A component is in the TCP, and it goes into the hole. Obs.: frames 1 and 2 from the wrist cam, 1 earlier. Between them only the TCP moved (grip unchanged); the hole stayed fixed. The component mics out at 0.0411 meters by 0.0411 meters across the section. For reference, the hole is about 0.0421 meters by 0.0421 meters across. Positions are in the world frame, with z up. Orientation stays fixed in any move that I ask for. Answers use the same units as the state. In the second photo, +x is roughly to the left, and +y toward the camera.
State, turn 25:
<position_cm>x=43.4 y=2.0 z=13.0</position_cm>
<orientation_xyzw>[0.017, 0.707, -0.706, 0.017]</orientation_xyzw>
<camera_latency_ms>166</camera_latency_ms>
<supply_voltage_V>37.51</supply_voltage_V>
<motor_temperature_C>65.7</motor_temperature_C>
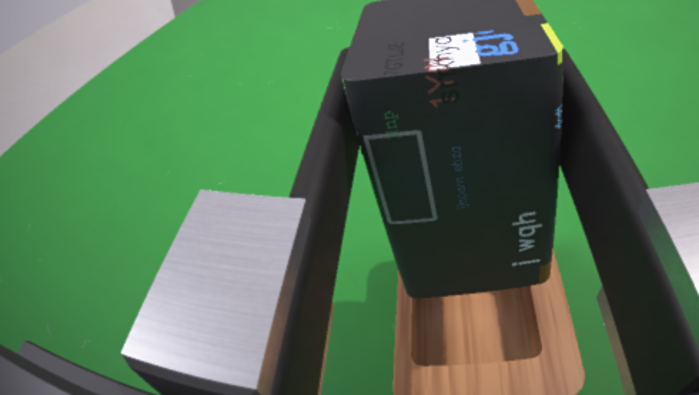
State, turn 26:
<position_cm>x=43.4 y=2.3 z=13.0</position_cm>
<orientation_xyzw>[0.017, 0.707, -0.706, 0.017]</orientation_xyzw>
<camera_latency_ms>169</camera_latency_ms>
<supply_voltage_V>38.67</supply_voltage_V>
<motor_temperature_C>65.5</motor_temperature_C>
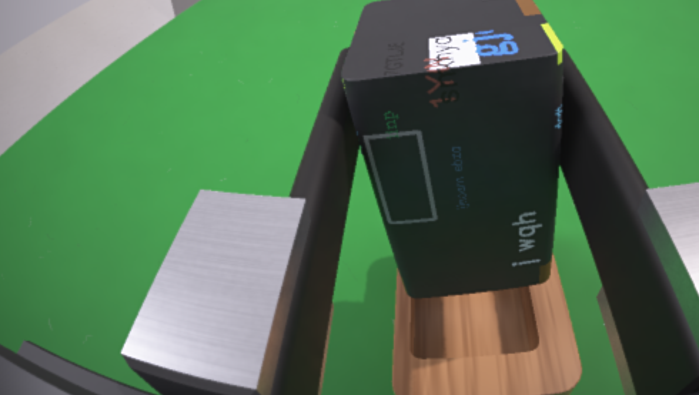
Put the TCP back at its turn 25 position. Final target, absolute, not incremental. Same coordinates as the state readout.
x=43.4 y=2.0 z=13.0

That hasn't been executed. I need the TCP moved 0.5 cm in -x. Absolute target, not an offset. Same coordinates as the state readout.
x=42.9 y=2.3 z=13.0
